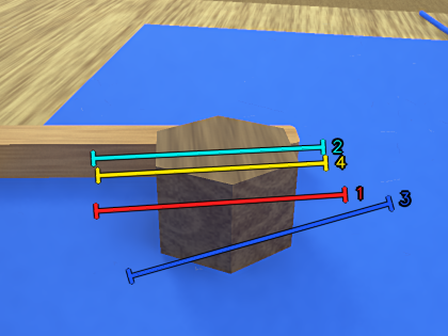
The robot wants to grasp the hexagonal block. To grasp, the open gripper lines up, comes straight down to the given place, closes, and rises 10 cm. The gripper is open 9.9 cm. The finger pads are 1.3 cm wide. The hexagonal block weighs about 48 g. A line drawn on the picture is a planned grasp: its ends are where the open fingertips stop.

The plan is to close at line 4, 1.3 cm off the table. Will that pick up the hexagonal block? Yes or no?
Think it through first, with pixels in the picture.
Open fingertips: (97, 175) and (325, 163)
Way in: clear.
The fingers overlap it by 2.4 cm from their tips.
They meet a corner or a slope.
That's too steep for friction to hold.
Answer: No
